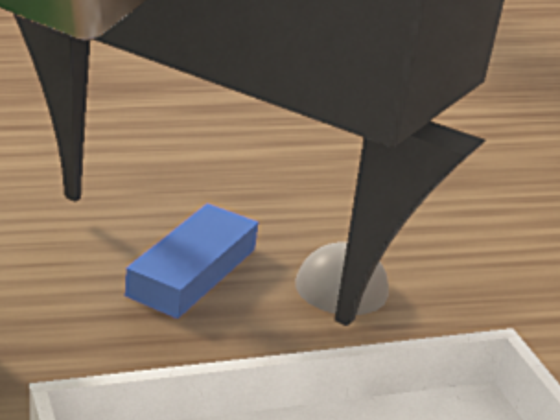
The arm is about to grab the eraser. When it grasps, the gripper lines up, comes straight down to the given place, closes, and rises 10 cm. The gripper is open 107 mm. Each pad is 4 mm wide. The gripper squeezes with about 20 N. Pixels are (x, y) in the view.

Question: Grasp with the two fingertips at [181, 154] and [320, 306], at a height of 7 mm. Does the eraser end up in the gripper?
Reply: No
